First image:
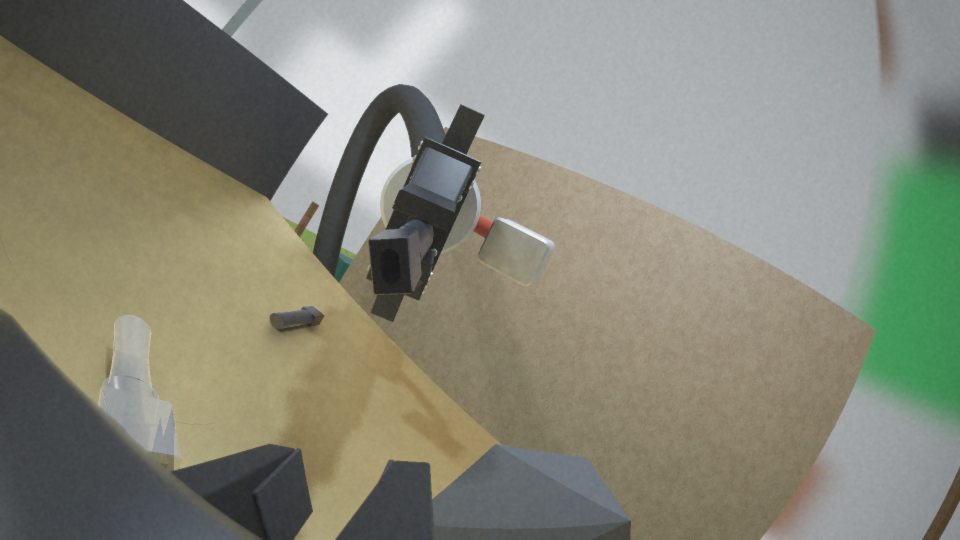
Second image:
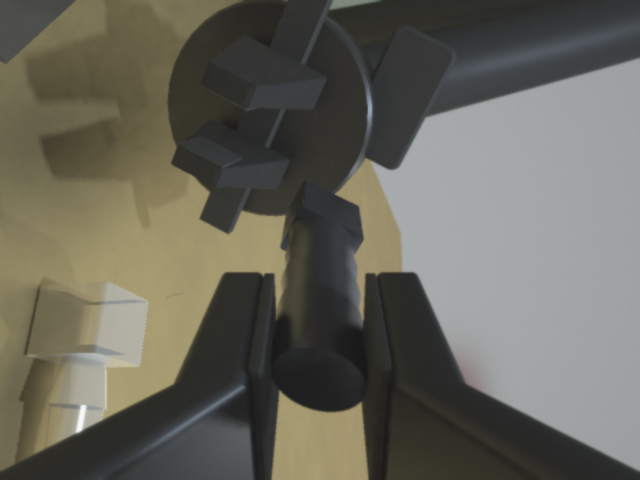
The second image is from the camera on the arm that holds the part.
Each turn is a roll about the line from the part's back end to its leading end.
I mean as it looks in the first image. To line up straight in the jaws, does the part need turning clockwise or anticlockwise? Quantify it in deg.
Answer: clockwise, 27°

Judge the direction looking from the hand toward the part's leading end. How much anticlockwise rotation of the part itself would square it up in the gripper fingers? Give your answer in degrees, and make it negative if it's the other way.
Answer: 27

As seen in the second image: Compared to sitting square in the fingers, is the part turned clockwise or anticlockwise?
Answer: clockwise

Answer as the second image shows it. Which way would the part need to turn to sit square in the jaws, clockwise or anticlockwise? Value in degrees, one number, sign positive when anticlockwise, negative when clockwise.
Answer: 27
